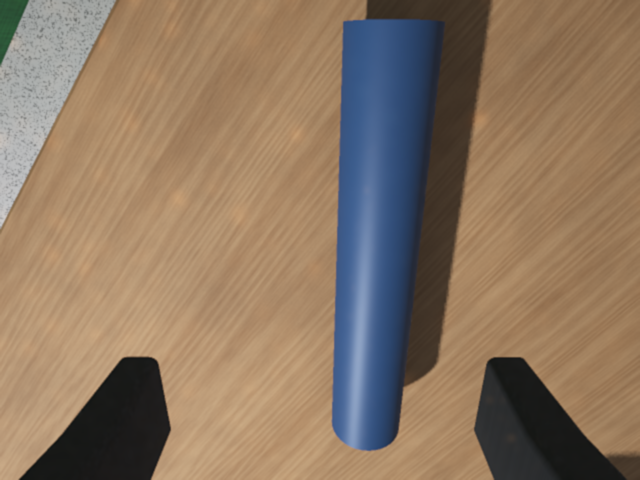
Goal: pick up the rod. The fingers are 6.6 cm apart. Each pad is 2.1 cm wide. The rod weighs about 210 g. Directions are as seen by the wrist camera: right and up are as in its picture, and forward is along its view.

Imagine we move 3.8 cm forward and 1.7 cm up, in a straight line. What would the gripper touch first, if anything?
Nothing
